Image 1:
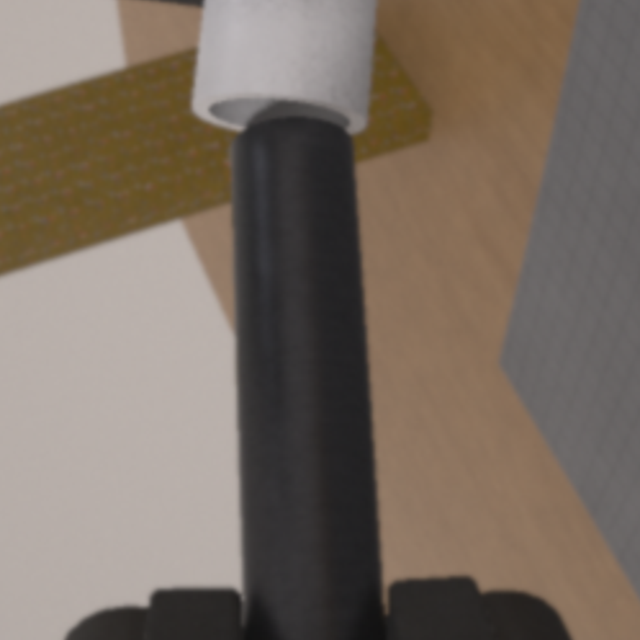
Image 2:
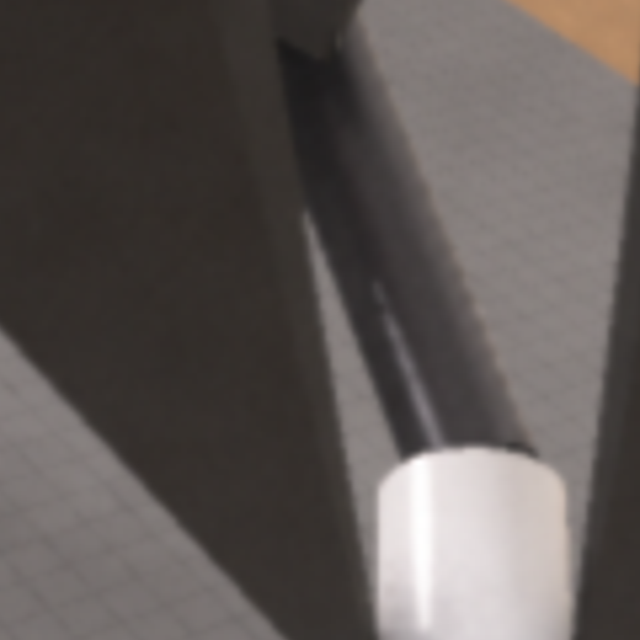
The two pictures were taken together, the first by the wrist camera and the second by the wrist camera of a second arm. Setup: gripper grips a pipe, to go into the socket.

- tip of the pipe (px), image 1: [292, 147]
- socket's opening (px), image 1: [279, 116]
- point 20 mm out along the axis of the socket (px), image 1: [258, 341]
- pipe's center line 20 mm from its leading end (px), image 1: [302, 360]
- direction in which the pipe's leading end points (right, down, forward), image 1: [-0.04, -0.91, 0.42]
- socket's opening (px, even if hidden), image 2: [471, 499]
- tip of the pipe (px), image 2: [478, 483]
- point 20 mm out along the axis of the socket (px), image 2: [466, 289]
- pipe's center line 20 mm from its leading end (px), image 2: [403, 291]
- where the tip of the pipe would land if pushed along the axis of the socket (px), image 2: [479, 509]
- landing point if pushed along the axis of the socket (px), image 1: [294, 121]
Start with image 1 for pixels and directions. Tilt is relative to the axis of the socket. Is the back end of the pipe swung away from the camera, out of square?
No
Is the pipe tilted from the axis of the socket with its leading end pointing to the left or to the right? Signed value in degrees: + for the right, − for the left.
-7.0
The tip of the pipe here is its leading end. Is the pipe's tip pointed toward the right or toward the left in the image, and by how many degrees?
Toward the left, 7.0°
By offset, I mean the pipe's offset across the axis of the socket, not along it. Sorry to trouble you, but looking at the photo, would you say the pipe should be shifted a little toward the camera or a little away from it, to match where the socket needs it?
toward
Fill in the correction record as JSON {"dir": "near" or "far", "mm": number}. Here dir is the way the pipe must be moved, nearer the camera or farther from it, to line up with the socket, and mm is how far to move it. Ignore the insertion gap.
{"dir": "near", "mm": 1.2}
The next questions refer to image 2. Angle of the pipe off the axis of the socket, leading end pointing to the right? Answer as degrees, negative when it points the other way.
17.9
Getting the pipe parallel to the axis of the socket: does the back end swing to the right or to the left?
right
